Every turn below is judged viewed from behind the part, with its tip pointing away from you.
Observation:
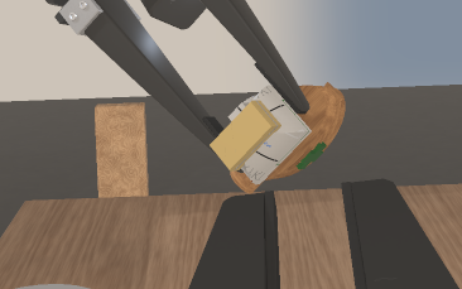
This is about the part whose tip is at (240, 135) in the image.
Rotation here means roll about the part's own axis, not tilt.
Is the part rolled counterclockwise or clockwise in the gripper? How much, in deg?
0 degrees
